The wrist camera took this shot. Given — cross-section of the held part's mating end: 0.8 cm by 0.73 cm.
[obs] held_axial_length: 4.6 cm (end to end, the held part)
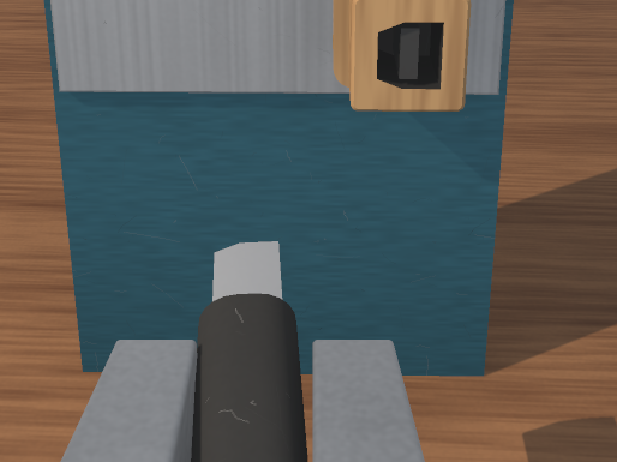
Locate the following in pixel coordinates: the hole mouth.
[409, 56]

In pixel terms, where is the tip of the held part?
[247, 269]

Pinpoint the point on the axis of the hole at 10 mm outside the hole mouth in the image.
[417, 86]

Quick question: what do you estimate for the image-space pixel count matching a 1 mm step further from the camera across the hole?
8.0

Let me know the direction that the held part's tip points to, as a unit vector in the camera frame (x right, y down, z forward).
[-0.07, -0.45, 0.89]

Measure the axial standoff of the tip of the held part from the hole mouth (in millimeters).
11

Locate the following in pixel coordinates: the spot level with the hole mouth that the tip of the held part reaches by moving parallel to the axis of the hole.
[254, 221]

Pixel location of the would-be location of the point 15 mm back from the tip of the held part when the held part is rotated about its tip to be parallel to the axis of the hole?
[234, 352]

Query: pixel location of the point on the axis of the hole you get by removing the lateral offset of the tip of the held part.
[418, 89]

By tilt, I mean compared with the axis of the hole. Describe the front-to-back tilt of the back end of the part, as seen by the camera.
Leaning away from the camera

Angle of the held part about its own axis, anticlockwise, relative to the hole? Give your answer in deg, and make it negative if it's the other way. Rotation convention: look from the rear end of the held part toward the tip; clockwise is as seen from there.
0

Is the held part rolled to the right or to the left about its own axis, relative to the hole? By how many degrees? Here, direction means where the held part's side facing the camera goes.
0 degrees

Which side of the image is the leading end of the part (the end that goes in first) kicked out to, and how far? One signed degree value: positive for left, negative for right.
5°

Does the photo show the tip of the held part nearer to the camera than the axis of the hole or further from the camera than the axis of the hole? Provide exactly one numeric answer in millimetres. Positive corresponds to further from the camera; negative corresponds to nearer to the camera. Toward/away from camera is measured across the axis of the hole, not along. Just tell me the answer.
22

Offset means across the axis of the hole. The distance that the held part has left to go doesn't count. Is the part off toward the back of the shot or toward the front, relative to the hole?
Toward the back
